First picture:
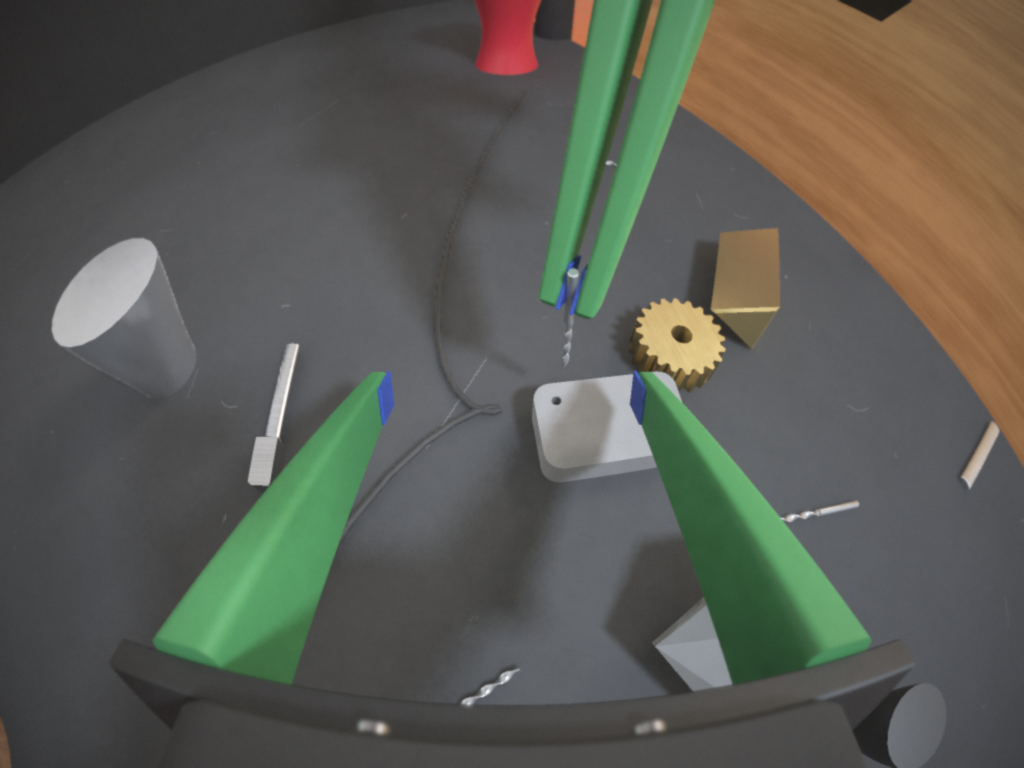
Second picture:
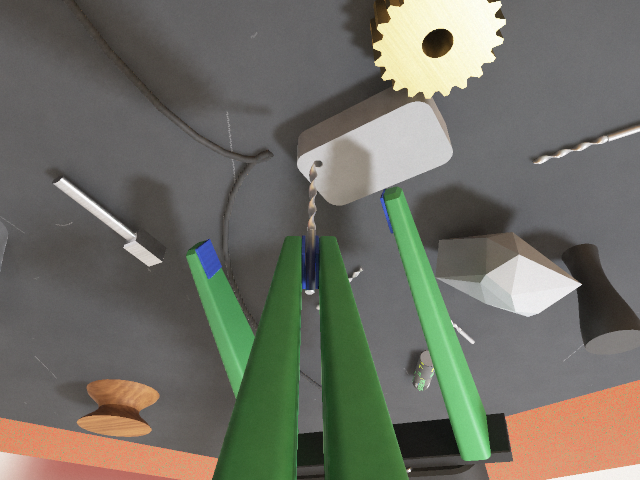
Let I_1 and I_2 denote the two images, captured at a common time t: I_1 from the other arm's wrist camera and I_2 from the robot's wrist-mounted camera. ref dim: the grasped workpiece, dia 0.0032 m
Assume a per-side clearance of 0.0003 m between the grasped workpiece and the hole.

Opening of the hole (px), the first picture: (556, 400)
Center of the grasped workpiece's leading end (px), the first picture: (564, 363)
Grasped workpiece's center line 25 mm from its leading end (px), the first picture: (567, 327)
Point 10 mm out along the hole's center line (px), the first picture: (558, 386)
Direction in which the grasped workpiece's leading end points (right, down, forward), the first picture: [0.05, 0.44, 0.90]
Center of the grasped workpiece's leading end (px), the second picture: (313, 166)
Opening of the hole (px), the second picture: (317, 164)
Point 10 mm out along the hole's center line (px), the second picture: (317, 181)
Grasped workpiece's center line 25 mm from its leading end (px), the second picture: (311, 221)
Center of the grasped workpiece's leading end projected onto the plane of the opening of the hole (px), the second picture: (313, 146)
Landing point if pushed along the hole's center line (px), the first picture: (561, 380)
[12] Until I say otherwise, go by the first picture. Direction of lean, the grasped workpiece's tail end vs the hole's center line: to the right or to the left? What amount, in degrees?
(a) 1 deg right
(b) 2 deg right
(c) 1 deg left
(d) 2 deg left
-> d
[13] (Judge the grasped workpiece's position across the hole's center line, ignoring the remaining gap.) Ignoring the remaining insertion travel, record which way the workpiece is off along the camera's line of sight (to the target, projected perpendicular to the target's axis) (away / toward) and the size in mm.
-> Away, 9.3 mm
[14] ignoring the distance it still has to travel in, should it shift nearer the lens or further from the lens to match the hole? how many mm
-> nearer the lens, 9.3 mm
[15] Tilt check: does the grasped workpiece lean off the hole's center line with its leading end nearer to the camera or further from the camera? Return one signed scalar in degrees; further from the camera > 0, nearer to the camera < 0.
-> 6
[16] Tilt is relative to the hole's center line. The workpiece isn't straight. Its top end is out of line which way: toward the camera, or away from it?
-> toward
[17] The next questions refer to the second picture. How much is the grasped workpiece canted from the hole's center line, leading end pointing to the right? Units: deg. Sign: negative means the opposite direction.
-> 1
